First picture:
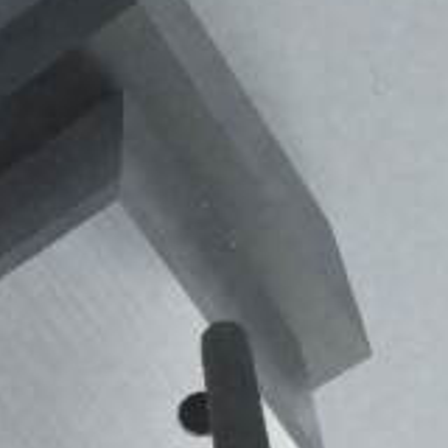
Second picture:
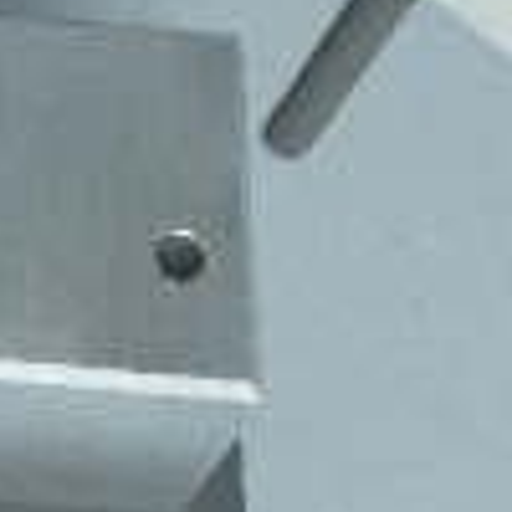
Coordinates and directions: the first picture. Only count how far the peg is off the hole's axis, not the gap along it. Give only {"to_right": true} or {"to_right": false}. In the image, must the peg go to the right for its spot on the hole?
{"to_right": false}

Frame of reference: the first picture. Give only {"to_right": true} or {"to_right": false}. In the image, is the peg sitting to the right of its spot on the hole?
{"to_right": true}

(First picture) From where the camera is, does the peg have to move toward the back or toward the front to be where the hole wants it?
back

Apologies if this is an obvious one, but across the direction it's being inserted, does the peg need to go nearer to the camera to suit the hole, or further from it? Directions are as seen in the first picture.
further

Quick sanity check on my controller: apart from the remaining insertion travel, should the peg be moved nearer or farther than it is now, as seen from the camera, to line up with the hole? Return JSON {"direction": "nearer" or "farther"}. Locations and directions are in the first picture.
{"direction": "farther"}
